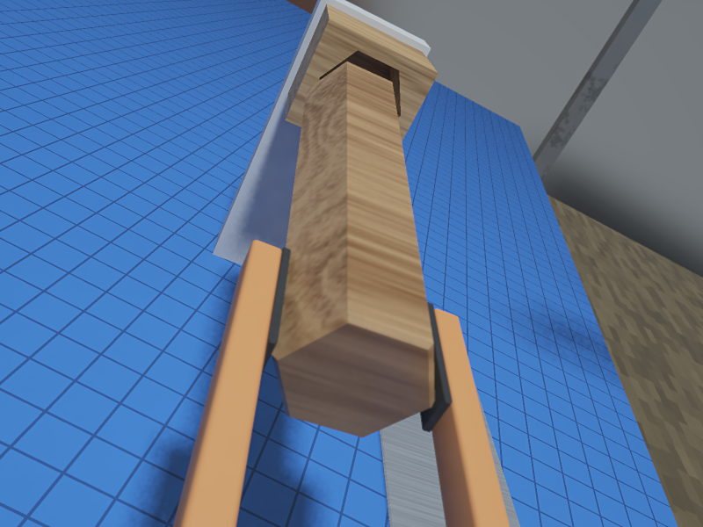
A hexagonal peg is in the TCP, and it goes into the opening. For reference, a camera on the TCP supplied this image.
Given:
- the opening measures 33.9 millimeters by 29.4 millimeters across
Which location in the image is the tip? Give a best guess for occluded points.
(351, 108)
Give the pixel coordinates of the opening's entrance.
(360, 97)
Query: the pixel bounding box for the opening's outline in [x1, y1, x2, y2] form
[319, 52, 400, 138]
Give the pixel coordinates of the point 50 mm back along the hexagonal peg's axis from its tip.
(352, 180)
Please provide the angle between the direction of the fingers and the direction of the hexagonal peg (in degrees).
4.6°
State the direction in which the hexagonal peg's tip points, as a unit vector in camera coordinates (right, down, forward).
[-0.01, -0.60, 0.80]
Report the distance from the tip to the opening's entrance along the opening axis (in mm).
21 mm
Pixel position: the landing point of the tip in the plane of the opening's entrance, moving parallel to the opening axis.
(348, 91)
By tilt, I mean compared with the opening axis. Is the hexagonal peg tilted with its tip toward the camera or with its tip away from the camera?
It's tilted 6.1° with its tip toward the camera.
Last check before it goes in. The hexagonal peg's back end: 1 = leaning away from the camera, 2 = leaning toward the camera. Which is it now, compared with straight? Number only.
1
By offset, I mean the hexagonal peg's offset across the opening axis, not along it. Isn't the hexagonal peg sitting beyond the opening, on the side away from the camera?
No
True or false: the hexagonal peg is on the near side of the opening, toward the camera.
True
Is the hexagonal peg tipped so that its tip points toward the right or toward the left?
Its tip points toward the right.
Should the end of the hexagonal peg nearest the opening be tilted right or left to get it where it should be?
left
